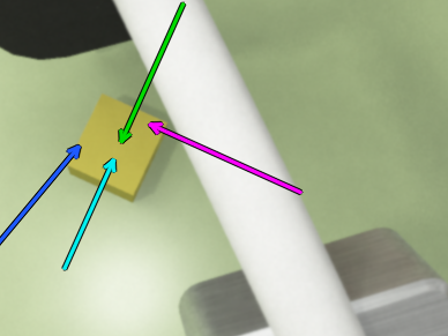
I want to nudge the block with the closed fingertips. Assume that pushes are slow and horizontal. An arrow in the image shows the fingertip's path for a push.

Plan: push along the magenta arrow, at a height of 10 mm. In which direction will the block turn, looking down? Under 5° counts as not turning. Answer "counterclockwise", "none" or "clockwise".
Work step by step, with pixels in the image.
The push goes from [300, 192] to [150, 124].
In the image, it goes mostly left.
The center of mass is at [117, 149].
The push's line passes above the center of mass.
Pushing left, above the center of mass, turns it counterclockwise.
Answer: counterclockwise
